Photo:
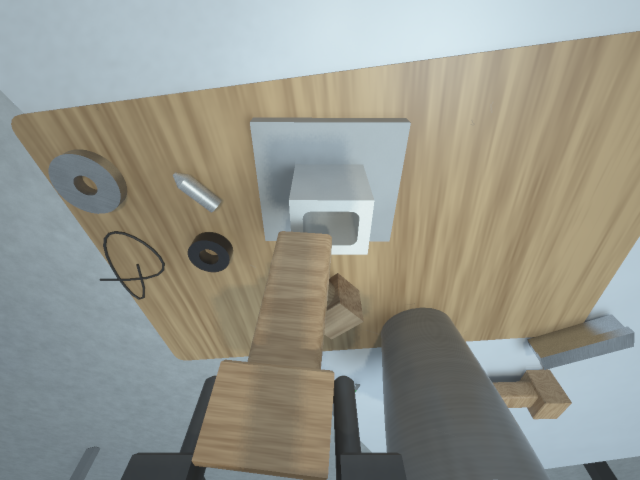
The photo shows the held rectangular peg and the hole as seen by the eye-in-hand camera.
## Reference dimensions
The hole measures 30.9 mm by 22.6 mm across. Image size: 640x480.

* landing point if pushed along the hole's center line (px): [306, 233]
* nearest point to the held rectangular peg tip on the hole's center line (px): [331, 239]
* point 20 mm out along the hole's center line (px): [331, 251]
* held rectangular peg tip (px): [305, 244]
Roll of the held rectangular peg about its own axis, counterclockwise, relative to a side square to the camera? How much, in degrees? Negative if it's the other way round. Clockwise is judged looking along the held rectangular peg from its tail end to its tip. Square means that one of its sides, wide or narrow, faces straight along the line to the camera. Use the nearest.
8.5
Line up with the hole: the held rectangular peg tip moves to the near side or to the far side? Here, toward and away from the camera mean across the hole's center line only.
near side
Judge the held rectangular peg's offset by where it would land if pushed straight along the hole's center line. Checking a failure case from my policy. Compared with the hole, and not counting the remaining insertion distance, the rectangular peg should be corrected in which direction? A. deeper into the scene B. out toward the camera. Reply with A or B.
B
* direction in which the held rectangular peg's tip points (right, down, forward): [0.10, -0.79, 0.61]
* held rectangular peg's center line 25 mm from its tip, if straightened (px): [303, 276]
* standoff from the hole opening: 9.8 mm
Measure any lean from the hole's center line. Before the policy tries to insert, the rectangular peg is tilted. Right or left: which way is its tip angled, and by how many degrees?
Right, 5.4 degrees
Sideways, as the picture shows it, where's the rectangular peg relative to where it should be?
Too far left
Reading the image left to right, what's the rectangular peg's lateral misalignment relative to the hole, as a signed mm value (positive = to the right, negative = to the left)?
-13.7 mm
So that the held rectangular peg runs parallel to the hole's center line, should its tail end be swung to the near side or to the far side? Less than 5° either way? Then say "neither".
near side
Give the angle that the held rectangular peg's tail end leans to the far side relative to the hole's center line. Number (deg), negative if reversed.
16.1
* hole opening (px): [330, 229]
